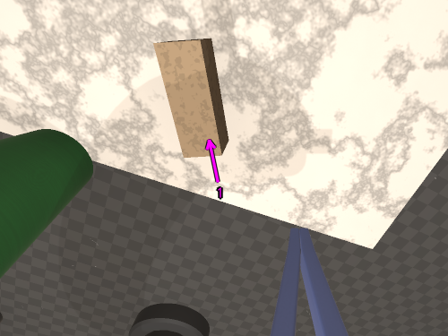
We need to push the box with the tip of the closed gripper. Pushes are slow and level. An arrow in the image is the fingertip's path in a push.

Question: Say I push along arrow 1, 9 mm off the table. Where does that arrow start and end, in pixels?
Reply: From [217, 181] to [209, 140]

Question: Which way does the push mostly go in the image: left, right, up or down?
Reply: up

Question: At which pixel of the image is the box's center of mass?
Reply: [197, 99]

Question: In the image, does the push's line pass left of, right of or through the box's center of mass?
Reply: Through it

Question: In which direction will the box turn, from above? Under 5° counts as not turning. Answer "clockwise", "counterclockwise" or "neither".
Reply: neither
